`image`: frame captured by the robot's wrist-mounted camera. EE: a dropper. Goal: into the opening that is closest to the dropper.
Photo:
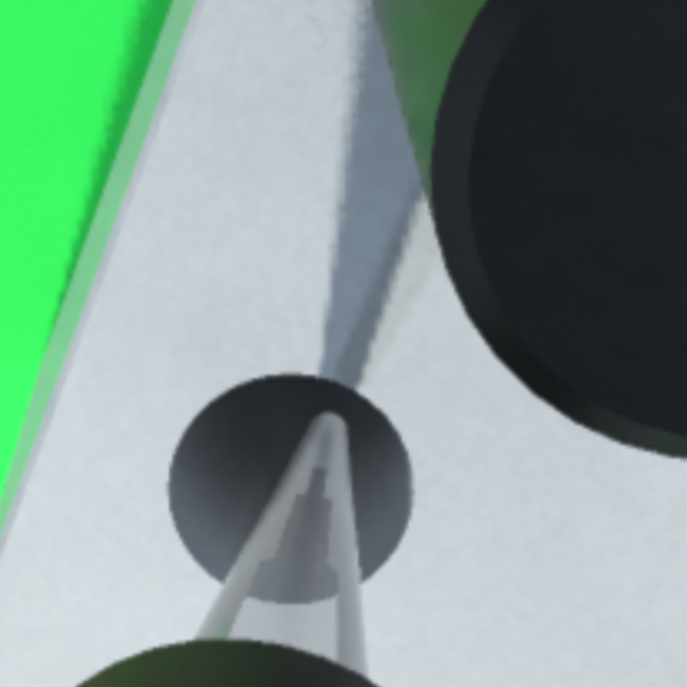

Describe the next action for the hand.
Swing the dropper's tail end 5 degrees right, pivoting on its leading end. Shift the dropper 2.3 mm left and 4.0 mm farther from the camera. Then push it straight in.

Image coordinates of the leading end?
(328, 431)

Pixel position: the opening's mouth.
(290, 490)

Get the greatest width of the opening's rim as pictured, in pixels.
246

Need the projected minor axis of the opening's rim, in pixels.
229

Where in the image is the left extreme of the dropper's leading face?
(309, 431)

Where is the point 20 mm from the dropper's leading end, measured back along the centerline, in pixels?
(300, 562)

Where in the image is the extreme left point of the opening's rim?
(168, 496)

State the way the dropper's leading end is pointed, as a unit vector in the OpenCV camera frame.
[0.16, -0.26, 0.95]

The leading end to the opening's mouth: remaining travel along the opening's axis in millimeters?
1.7 mm

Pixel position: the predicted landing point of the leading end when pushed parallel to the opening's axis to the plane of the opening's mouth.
(327, 421)
